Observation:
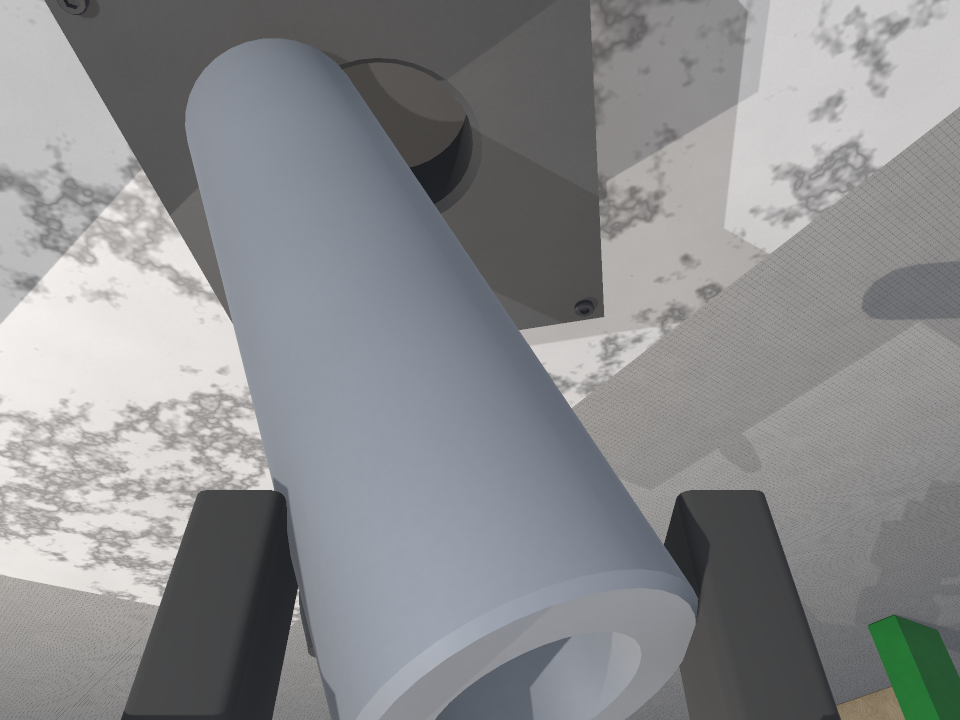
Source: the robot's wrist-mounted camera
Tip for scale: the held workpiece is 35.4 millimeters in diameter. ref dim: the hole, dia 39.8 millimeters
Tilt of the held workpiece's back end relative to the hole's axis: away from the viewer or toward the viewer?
toward
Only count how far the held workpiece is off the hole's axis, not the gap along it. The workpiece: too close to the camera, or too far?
Too close
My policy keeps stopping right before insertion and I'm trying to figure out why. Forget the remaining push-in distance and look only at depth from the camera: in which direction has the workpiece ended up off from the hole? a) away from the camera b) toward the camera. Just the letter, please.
b
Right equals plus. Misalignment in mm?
-22.7 mm
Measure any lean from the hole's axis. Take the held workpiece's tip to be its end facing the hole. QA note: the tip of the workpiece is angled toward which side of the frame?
Left
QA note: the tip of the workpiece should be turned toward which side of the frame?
Right
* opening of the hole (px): [384, 150]
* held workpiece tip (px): [277, 127]
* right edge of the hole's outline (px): [471, 163]
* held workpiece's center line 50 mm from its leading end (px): [335, 257]
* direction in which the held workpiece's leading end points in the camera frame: [-0.37, -0.62, 0.69]
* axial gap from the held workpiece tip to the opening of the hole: 8.5 mm
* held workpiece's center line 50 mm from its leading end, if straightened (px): [245, 300]
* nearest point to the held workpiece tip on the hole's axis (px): [384, 173]
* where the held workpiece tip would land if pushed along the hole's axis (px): [281, 104]
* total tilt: 19°
